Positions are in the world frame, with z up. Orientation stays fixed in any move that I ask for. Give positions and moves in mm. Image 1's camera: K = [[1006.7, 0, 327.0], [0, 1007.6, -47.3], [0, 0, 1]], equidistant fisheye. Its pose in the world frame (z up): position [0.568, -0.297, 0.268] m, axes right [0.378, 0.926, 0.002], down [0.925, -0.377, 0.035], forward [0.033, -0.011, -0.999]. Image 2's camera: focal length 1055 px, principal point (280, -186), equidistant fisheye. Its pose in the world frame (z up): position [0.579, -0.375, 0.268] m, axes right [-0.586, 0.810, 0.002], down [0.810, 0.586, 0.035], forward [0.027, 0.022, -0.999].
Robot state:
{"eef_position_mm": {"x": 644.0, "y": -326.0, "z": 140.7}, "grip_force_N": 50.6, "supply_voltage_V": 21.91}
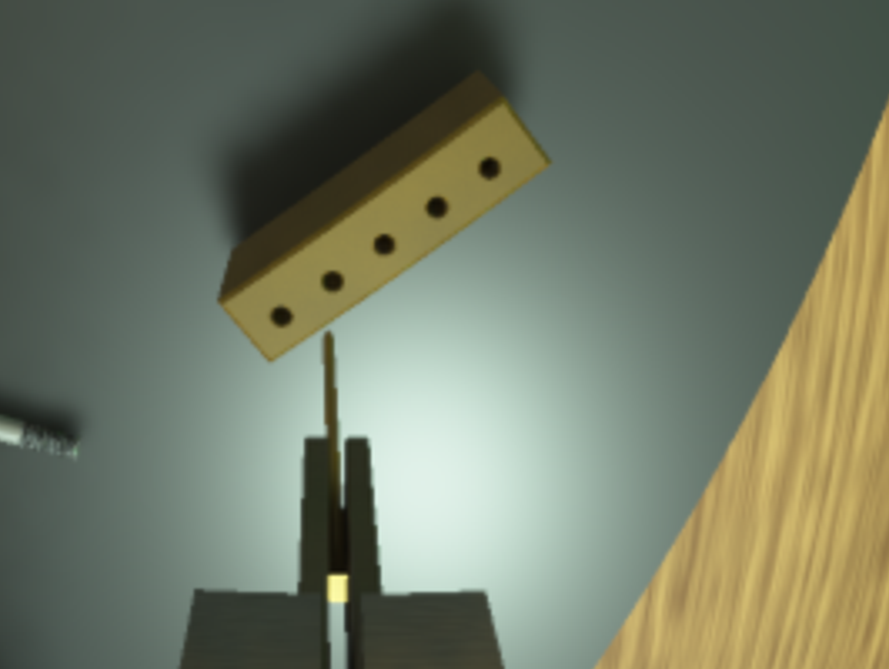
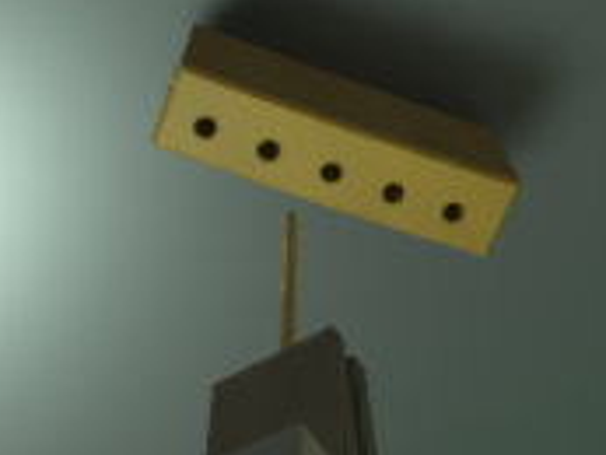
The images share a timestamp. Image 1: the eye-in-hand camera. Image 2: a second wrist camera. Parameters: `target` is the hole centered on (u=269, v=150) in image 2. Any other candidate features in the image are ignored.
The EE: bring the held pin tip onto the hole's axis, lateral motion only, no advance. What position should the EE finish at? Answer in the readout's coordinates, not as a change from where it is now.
{"x": 650.1, "y": -327.2, "z": 140.7}
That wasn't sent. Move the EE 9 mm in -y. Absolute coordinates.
{"x": 644.0, "y": -335.0, "z": 140.7}
